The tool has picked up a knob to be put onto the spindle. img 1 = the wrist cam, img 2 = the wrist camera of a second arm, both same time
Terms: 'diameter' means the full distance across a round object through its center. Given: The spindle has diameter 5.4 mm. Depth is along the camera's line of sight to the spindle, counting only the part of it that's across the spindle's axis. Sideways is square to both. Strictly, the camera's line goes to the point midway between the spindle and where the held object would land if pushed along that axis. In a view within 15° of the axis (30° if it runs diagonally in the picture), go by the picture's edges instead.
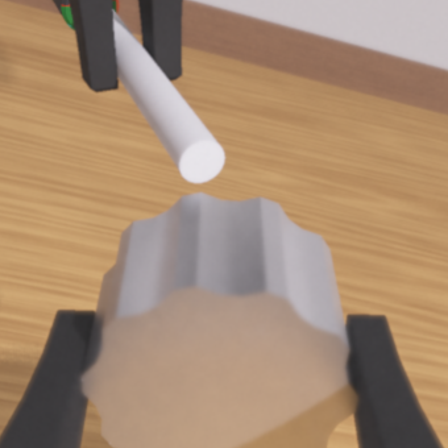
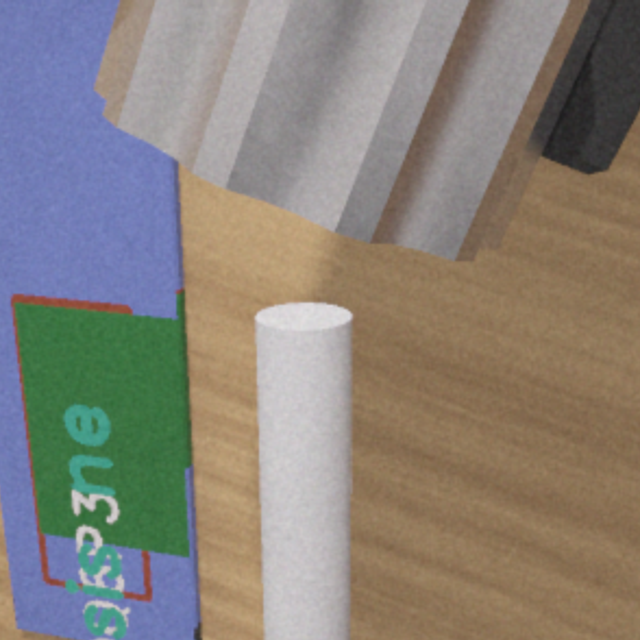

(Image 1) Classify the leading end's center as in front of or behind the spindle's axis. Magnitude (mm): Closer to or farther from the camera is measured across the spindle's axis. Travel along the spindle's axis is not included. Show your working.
Image 1: leading end at x=220, y=291, spindle at x=202, y=161
Image 2: leading end at x=298, y=167, spindle at x=303, y=316
Let g be the gap along the axis, d the offset away from image 1's camera, and s the offset to the right in image 1
s ≈ -6.4 mm
In image 1 it looks 13.7 mm out along the axis: 0.59 g + 0.81 d + 0.05 s = 13.7
In image 2 it looks 9.5 mm out along the axis: 0.96 g + 0.25 d - 0.13 s = 9.5
Solving: g = 5.6 mm, d = 13.2 mm
Answer: behind, 13.2 mm
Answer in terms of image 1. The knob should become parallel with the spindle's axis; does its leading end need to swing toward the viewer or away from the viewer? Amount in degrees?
toward, 11 degrees
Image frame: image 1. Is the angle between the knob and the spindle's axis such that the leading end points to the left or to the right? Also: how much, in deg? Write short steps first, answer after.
Leading end at x=220, y=291
10 mm back along its center line: x=219, y=349
If it were straight, that would be at x=253, y=347
The difference has a component of 29.5 px to the left
At about 9.23 px/mm, that's 29.5 / 9.23 = 3.2 mm
Its rear end leans asin(3.2 / 10) = 19° that way, so its leading end points to the right
Answer: right, 19 degrees
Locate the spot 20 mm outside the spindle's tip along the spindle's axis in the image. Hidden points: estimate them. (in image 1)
x=275, y=263
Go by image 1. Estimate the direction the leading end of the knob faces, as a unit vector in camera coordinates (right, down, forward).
[0.04, -0.52, 0.85]
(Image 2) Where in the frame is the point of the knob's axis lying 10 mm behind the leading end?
x=356, y=12
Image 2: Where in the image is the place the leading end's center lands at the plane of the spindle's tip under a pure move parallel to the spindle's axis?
x=299, y=252
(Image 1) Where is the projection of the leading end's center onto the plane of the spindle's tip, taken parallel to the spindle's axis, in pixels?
x=204, y=264
